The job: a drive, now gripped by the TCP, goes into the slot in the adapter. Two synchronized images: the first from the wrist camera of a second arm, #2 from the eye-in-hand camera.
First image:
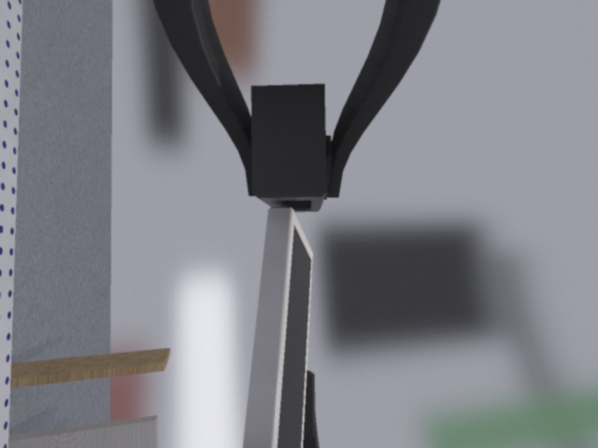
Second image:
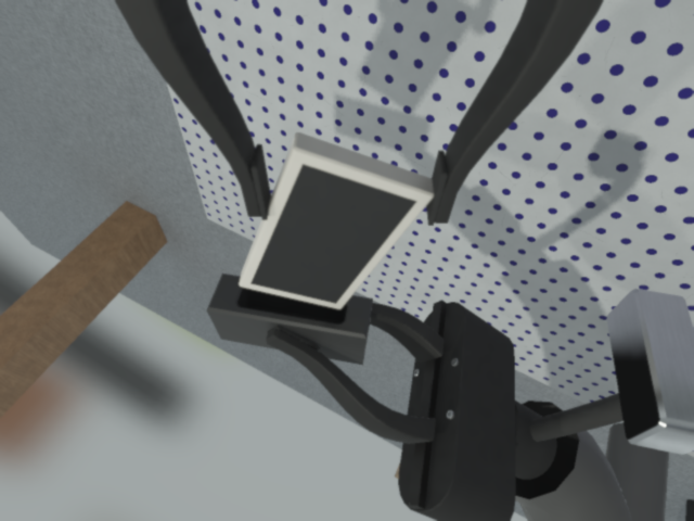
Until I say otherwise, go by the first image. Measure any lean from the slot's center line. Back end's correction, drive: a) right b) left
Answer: a

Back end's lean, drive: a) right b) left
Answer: b

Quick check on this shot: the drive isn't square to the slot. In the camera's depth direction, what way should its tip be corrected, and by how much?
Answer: Toward the camera, 21°

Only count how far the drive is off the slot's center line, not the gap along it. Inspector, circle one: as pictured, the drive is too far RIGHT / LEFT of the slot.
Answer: Left

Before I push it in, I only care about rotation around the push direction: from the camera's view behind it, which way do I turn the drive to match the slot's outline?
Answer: Clockwise

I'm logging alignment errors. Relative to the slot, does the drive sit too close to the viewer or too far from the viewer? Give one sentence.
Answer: It sits too close to the viewer.

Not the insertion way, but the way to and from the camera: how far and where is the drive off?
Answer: 0.9 mm too close to the camera
